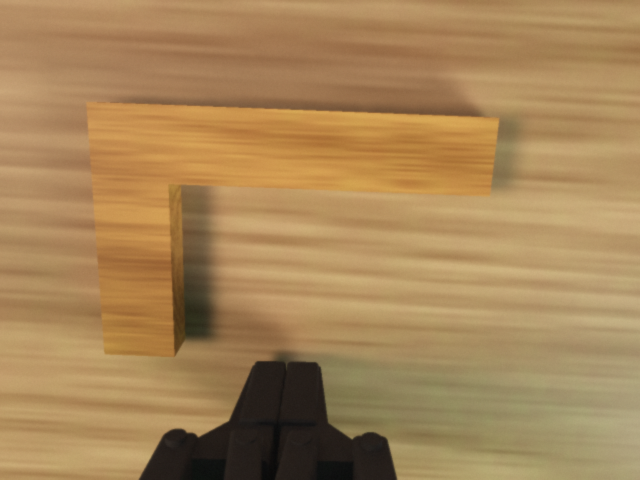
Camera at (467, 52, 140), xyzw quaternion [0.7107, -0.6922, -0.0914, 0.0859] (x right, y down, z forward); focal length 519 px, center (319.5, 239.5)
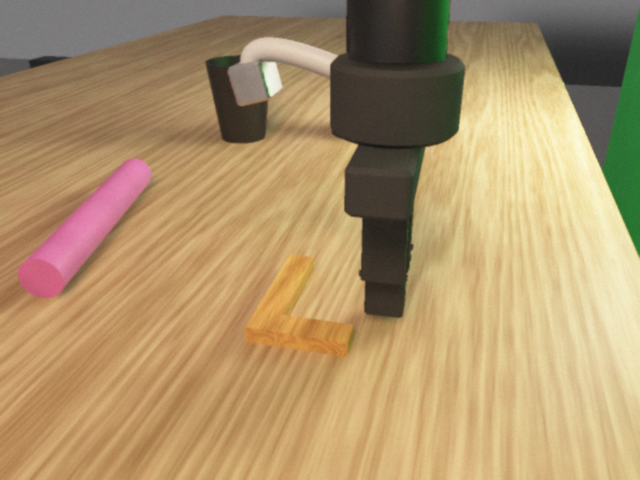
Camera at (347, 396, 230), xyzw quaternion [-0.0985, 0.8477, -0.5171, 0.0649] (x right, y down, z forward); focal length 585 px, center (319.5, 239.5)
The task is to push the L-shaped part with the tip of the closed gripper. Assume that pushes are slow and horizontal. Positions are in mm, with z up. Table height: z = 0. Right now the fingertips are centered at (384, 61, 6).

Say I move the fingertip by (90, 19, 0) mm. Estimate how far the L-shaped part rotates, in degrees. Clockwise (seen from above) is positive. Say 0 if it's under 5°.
0
